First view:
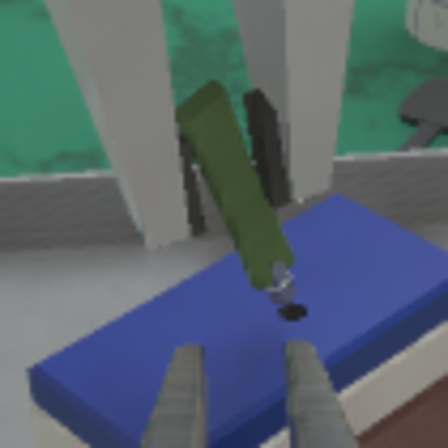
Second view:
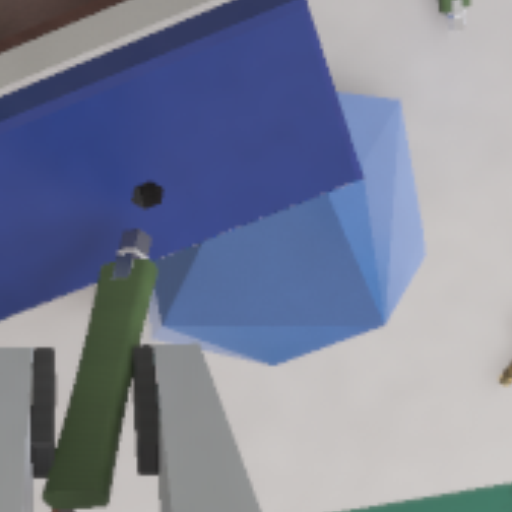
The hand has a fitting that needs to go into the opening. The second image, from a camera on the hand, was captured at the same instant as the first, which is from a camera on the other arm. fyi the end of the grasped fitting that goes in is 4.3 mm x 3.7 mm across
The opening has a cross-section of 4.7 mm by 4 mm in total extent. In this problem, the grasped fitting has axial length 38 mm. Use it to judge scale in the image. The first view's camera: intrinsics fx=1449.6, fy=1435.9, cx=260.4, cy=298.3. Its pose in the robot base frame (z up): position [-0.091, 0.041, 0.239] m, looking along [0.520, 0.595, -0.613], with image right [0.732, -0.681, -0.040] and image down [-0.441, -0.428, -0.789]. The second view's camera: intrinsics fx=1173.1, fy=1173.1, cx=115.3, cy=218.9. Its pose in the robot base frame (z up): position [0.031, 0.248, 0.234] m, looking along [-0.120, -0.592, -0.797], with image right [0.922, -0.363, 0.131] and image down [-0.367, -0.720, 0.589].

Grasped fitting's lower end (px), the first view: (283, 294)
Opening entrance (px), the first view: (292, 312)
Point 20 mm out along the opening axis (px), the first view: (288, 195)
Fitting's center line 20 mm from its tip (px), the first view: (242, 201)
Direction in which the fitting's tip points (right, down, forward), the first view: [0.27, 0.59, 0.76]
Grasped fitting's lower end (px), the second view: (136, 239)
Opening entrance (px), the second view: (147, 195)
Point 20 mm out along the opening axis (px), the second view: (173, 294)
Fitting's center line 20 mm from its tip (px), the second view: (107, 361)
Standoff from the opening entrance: 6 mm
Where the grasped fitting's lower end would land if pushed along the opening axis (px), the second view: (129, 212)
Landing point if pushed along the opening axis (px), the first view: (284, 326)

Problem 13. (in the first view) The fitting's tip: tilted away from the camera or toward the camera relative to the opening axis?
Away

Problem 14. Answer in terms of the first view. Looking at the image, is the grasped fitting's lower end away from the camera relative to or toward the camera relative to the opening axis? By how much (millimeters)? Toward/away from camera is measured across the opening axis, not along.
3 mm toward

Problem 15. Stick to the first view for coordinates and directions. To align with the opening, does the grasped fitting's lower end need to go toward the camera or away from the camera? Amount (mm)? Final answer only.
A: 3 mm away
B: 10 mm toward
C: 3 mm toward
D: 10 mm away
A

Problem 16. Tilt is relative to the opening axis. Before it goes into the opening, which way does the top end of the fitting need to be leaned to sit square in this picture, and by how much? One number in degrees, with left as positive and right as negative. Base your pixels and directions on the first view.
-13°

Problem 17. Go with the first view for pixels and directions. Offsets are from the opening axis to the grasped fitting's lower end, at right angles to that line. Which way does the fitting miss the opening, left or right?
left

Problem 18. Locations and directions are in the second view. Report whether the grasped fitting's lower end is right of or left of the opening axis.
Left

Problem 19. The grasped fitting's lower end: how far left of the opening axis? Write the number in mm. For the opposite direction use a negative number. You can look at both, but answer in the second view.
3

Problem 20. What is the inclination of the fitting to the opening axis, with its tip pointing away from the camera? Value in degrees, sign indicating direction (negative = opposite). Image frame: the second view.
-4
